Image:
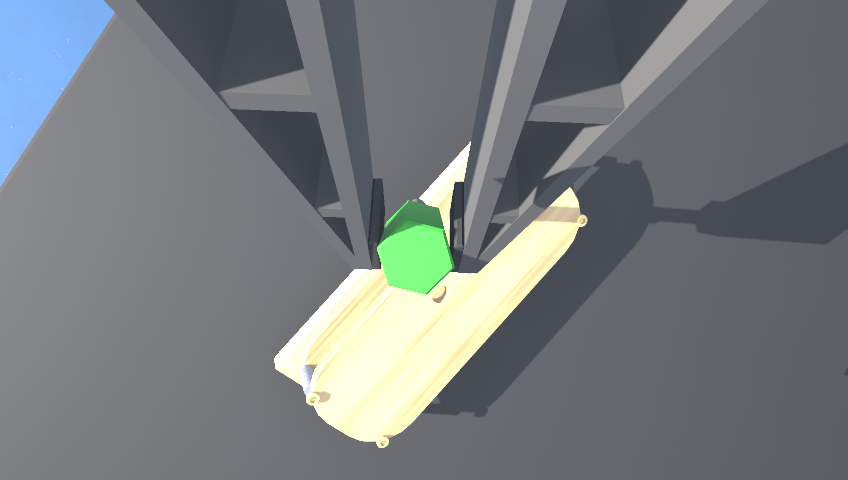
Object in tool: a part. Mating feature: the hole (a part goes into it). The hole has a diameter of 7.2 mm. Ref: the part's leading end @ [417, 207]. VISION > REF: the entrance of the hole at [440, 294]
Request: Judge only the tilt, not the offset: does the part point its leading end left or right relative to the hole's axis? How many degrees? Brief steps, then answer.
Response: Leading end at [417, 207]
50 mm back along its center line: [416, 235]
If it were straight, that would be at [482, 252]
The difference has a component of 61.8 px left
At about 3.64 px/mm, that's 61.8 / 3.64 = 17.0 mm
Its tail end leans asin(17.0 / 50) = 20° that way, so its leading end points right
So: Right, 20°
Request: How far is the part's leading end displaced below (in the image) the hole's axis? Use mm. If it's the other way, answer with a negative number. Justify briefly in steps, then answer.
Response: Leading end at [417, 207], hole at [440, 294]
Gap along the axis ≈ 1.2 mm
Pushed straight in, it lands at [416, 206]
Its miss has a component of 90.4 px up in the image
Scale that way ≈ 2.61 px/mm
Offset = 90.4 / 2.61 = 34.6 mm
So: -34.6
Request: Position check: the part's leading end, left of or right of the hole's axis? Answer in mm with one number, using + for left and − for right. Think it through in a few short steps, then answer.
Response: Leading end at [417, 207], hole at [440, 294]
Gap along the axis ≈ 1.2 mm
Pushed straight in, it lands at [416, 206]
Its miss has a component of 24.7 px left
Scale that way ≈ 2.6 px/mm
Offset = 24.7 / 2.6 = 9.5 mm
So: 9.5
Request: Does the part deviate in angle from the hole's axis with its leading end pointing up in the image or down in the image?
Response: Down
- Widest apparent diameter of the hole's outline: 19 px
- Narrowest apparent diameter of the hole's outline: 16 px
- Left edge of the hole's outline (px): [431, 295]
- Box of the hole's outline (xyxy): [431, 285, 449, 303]
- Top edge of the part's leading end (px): [417, 198]
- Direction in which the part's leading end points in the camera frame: [-0.01, -0.20, 0.98]
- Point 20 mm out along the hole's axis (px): [462, 316]
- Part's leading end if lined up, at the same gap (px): [441, 295]
